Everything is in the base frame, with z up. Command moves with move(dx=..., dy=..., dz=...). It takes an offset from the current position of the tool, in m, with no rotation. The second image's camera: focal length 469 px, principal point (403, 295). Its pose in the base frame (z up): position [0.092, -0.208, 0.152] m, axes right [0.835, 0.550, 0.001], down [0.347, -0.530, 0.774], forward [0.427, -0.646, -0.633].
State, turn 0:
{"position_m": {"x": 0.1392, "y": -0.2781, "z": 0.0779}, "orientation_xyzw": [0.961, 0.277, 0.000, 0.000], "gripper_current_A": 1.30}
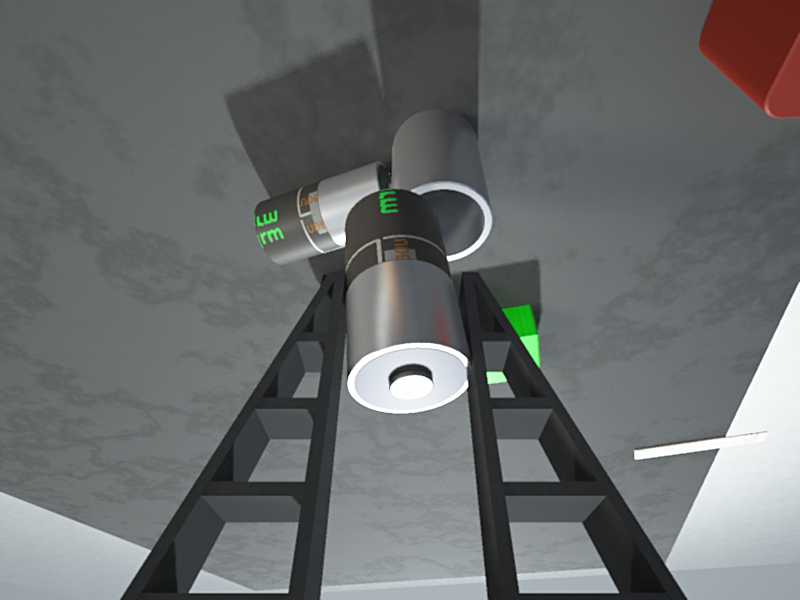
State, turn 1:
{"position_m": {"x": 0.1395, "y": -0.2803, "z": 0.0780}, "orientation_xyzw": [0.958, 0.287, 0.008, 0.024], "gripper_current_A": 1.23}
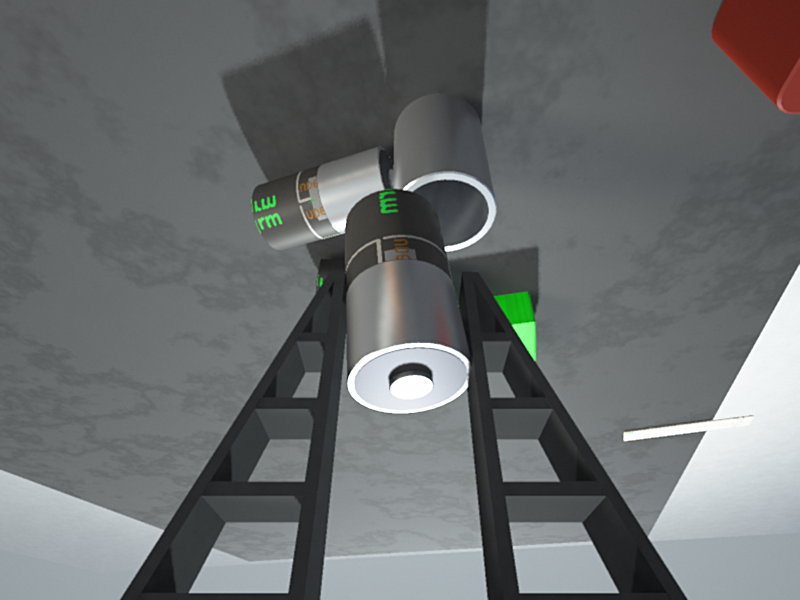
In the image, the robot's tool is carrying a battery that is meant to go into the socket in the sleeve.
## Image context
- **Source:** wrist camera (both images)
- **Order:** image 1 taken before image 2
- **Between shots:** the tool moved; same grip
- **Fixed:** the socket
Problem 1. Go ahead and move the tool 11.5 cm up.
move(dx=0.0000, dy=0.0000, dz=0.1150)
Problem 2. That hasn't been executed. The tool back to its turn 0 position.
move(dx=-0.0003, dy=0.0022, dz=-0.0001)
